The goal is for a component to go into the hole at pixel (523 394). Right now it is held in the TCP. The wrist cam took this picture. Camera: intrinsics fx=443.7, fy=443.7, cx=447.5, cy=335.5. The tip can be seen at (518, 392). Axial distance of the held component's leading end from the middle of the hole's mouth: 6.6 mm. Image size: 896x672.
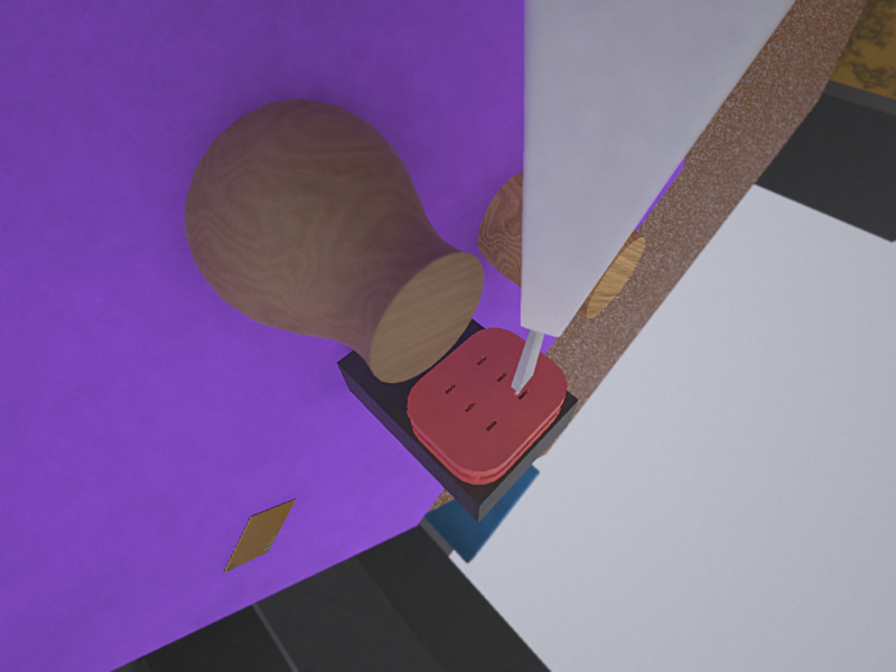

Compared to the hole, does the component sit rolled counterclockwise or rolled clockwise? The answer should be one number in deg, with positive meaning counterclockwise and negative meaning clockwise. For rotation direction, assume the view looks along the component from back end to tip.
6.6

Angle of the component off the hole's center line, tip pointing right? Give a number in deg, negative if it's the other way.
-2.7

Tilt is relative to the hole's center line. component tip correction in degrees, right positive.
2.7

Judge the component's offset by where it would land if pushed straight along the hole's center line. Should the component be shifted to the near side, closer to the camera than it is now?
No
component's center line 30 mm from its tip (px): (535, 338)
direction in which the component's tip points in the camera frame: [0.00, 0.54, 0.84]
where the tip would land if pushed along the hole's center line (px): (516, 402)
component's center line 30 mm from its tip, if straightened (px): (529, 333)
